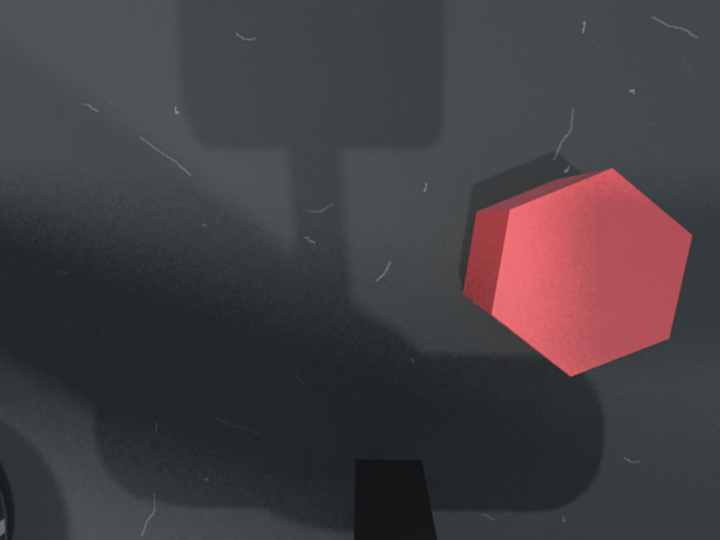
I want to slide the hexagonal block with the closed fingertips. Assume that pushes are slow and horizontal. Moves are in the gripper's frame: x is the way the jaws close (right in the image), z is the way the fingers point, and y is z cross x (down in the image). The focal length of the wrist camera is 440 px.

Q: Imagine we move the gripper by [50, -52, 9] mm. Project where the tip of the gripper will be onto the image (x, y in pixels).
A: [566, 306]

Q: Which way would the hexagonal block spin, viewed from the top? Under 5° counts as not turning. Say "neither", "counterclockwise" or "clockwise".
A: counterclockwise
